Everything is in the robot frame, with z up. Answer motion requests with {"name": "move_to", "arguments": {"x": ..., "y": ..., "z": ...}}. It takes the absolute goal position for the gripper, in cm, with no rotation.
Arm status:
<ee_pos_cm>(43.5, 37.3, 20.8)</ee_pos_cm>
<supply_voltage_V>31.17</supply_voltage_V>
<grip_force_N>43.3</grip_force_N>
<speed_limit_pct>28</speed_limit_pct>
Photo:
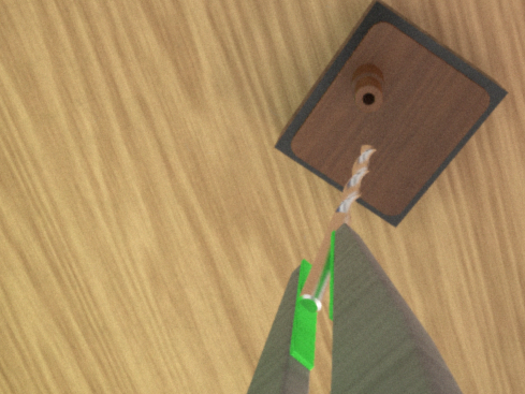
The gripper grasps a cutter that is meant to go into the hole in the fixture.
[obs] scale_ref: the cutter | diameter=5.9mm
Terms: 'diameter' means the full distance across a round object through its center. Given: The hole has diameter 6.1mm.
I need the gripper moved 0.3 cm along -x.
{"name": "move_to", "arguments": {"x": 43.2, "y": 37.3, "z": 20.8}}
